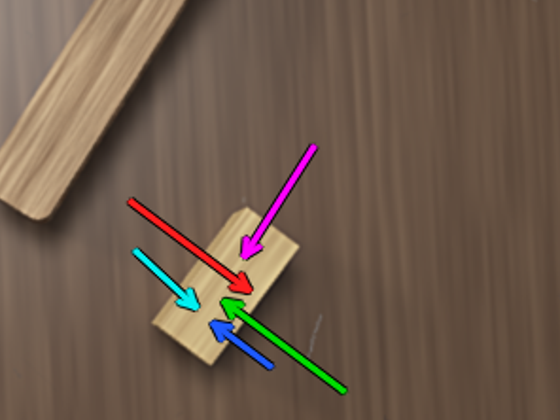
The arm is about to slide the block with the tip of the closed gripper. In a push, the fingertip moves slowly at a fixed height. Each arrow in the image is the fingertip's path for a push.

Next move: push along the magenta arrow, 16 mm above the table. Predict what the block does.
It slides along with almost no turn.
